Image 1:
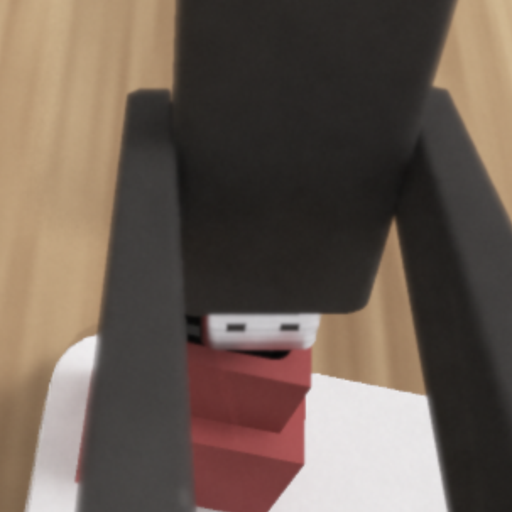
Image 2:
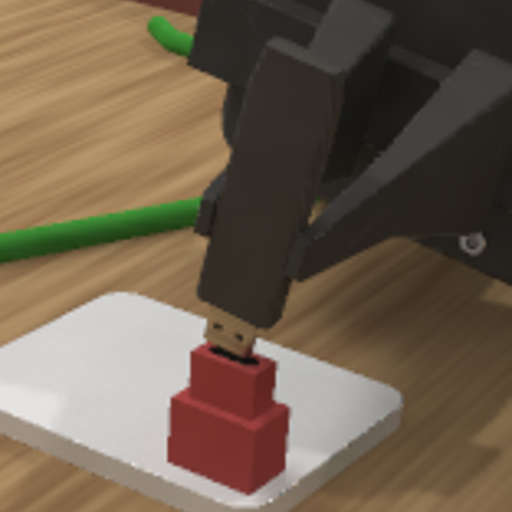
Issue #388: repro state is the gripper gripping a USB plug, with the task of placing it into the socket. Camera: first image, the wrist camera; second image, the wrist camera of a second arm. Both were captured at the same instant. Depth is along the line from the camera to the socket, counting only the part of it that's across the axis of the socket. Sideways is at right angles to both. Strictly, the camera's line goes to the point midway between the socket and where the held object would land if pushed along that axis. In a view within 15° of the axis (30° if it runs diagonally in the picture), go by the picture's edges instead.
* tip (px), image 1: [257, 335]
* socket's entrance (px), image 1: [232, 332]
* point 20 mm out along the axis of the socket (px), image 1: [318, 168]
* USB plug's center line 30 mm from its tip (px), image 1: [304, 39]
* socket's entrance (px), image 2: [234, 356]
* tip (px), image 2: [227, 346]
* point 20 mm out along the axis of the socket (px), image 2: [243, 233]
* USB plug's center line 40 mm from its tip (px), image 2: [291, 109]
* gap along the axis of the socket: 1 mm
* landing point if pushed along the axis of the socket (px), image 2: [226, 351]
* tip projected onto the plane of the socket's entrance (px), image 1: [253, 341]

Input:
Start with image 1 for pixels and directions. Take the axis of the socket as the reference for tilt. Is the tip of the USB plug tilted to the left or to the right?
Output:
The tip is tilted to the right.

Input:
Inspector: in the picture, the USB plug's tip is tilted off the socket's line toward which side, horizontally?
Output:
Right

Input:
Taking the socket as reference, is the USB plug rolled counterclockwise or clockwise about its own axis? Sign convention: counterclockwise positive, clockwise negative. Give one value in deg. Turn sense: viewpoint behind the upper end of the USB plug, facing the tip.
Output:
7.3

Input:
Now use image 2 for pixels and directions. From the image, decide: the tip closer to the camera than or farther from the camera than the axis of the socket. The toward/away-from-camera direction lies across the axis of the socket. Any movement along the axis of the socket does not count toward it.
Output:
farther

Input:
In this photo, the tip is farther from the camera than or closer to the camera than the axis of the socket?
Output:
farther

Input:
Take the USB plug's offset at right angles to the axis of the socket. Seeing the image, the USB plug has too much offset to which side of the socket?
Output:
The left

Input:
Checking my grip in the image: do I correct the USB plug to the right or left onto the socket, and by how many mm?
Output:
Right, 1 mm
